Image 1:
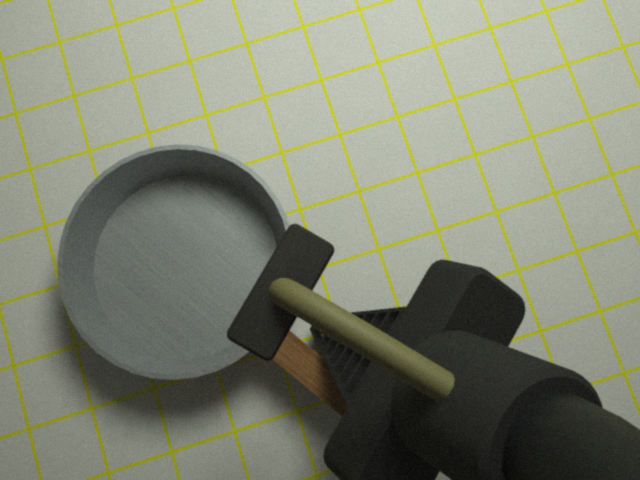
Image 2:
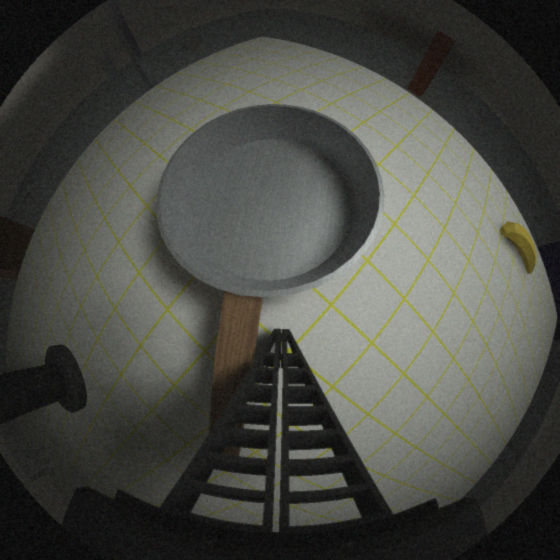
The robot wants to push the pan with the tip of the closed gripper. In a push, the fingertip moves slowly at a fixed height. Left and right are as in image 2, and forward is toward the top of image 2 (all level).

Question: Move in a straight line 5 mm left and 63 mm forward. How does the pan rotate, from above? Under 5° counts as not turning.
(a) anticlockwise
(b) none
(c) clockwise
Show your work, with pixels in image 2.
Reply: The push goes from (281, 332) to (274, 244).
In image 2, it goes mostly up.
The center of mass is at (266, 201).
The push's line passes through the center of mass.
Pushing up, through the center of mass, slides it with almost no turn.
Answer: b
